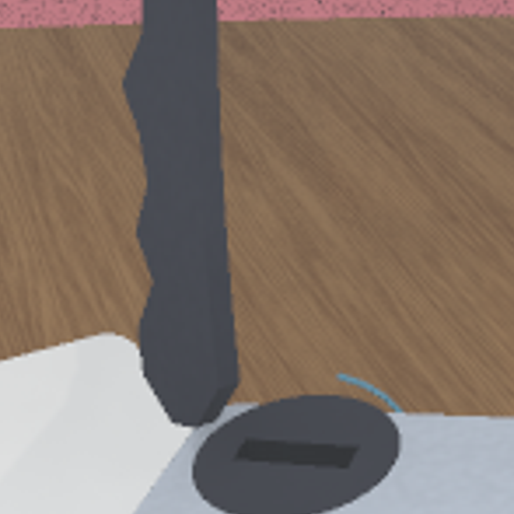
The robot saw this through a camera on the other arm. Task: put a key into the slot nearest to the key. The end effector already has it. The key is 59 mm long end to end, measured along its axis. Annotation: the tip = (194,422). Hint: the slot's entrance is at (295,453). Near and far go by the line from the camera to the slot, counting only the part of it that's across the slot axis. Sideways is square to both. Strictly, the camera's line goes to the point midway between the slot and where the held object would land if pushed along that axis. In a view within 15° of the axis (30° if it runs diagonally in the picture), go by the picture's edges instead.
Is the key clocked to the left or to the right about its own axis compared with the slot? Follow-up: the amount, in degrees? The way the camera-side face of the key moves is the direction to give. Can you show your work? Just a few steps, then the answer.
Across its tip, its midline runs from (183,425) to (205,418)
Matched to the slot, that would run from (187,426) to (201,417)
So it's rolled about 18° to the left
Answer: left, 18°

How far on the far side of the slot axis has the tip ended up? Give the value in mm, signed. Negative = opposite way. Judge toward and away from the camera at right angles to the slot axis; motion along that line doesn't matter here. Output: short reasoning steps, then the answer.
Tip at (194,422), slot at (295,453)
Gap along the axis ≈ 0.6 mm
Pushed straight in, it lands at (196,429)
Its miss has a component of 47.7 px further from the camera
Scale that way ≈ 8.28 px/mm
Offset = 47.7 / 8.28 = 5.8 mm
Answer: 5.8

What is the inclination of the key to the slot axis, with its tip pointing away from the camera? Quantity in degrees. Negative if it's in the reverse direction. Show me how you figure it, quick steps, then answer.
If it were straight, the key would be seen about 59° from end-on
It's seen about 74° from end-on
Its back end leans 74 - 59 = 15° further from the camera, so its tip points nearer to the camera
Answer: -15

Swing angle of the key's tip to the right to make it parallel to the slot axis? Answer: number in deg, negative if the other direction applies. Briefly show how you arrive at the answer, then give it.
Tip at (194,422)
20 mm back along its center line: (168,115)
If it were straight, that would be at (126,134)
The difference has a component of 42.4 px to the right
At about 15.54 px/mm, that's 42.4 / 15.54 = 2.7 mm
Its back end leans asin(2.7 / 20) = 8° that way, so its tip points to the left
Answer: 8
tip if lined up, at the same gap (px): (293,446)
